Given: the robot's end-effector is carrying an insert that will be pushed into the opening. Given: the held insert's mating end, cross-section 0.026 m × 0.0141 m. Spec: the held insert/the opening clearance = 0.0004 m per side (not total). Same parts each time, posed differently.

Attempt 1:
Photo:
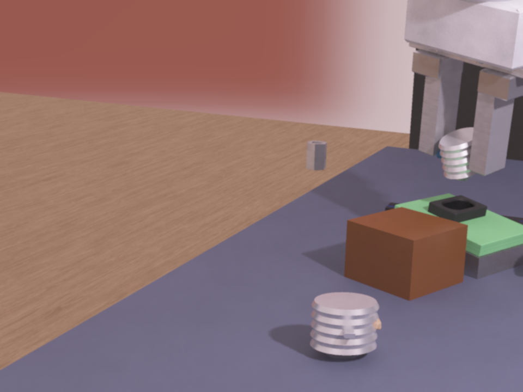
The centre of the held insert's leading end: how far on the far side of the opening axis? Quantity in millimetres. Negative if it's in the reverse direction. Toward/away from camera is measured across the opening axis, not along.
2.4

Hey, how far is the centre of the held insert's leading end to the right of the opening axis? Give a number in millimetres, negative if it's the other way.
1.8

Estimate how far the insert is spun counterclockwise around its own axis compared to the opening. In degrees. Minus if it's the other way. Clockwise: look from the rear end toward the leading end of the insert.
1

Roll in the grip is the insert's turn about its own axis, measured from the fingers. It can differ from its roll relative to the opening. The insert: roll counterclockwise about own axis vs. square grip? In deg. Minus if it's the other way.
2

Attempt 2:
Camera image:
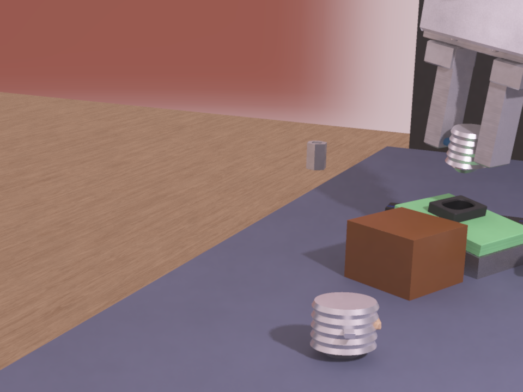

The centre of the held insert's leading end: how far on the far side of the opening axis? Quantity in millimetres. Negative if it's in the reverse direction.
0.0

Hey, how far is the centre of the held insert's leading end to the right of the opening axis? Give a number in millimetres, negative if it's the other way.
0.0

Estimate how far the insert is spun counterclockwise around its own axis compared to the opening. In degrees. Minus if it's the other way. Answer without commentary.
0

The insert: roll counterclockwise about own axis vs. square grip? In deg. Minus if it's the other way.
0

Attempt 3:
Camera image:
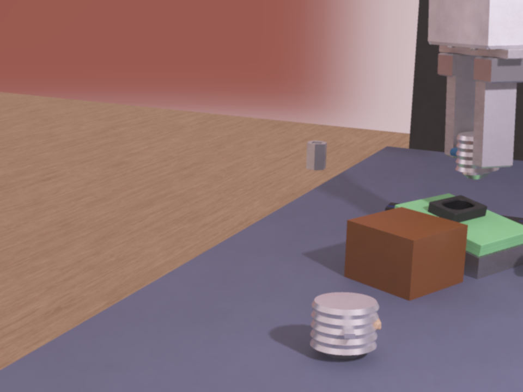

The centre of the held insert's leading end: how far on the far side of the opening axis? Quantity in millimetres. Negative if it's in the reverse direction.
-6.6

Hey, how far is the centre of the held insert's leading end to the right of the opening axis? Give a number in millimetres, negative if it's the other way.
8.8

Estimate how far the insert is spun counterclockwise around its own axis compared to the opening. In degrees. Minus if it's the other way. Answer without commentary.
4

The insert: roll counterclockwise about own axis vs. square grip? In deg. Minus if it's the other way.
30

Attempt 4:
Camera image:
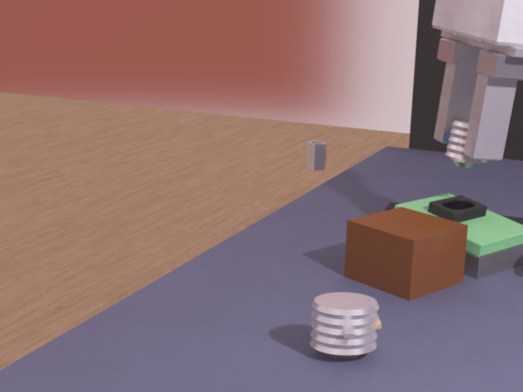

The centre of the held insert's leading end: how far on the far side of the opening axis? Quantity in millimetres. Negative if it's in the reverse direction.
2.4

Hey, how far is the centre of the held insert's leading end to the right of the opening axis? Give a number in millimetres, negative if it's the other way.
-1.1

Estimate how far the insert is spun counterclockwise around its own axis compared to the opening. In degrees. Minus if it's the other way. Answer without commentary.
-2

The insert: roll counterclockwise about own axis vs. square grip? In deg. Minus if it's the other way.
21
